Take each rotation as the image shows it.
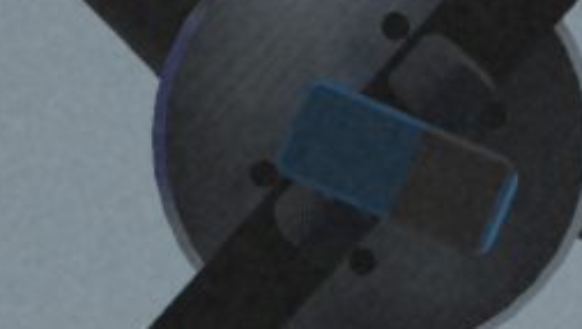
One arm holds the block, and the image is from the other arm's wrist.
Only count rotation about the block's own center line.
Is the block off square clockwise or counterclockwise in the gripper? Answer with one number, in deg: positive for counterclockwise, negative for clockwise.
18.6
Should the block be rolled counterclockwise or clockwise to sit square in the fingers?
clockwise
